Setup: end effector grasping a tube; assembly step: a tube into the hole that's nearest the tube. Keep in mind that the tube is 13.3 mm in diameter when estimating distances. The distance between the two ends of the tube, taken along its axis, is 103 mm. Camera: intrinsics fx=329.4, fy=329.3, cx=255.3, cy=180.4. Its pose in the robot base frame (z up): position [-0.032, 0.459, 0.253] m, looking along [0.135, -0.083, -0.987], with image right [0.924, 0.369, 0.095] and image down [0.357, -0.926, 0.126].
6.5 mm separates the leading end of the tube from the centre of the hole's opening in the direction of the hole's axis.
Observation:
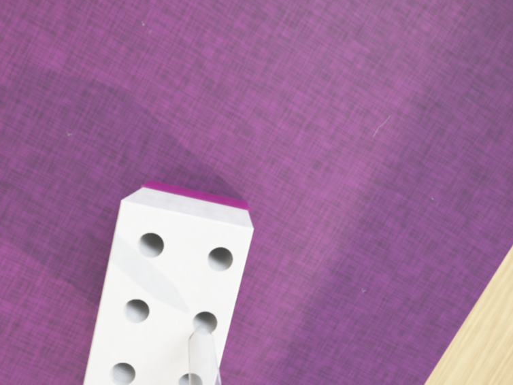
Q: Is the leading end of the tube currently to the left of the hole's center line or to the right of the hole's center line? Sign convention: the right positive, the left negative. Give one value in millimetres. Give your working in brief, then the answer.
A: Leading end at x=199, y=328, hole at x=204, y=323
Gap along the axis ≈ 6.5 mm
Pushed straight in, it lands at x=200, y=321
Its miss has a component of 4.3 px to the left
Scale that way ≈ 1.77 px/mm
Offset = 4.3 / 1.77 = 2.4 mm
Final answer: -2.4
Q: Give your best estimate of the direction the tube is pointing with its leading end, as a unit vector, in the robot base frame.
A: [-0.12, -0.03, -0.99]
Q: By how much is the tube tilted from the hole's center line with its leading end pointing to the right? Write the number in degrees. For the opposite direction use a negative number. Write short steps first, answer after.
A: Leading end at x=199, y=328
30 mm back along its center line: x=203, y=365
If it were straight, that would be at x=195, y=365
The difference has a component of 8.2 px to the right
At about 2.19 px/mm, that's 8.2 / 2.19 = 3.7 mm
Its tail end leans asin(3.7 / 30) = 7° that way, so its leading end points to the left
Final answer: -7
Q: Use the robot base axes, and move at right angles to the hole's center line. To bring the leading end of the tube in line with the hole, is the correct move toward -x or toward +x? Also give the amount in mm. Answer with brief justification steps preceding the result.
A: Move to the right ≈ 2.4 mm, along [0.97, 0.25, 0.00]
Move further from the camera ≈ 0.7 mm, along [0.25, -0.97, 0.00]
x: 2.4 × 0.97 + 0.7 × 0.25 = 2.5 mm
Final answer: 2.5 mm +x
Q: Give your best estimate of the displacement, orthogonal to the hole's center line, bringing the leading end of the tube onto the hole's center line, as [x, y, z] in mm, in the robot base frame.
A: [2.5, 0.0, 0.0]
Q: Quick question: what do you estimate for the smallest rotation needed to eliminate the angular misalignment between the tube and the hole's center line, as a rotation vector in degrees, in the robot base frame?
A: [2, -7, 0]
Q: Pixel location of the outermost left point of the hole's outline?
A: x=192, y=322
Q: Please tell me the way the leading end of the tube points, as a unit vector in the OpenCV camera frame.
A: [-0.22, -0.14, 0.97]
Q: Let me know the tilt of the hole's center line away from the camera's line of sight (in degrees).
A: 31
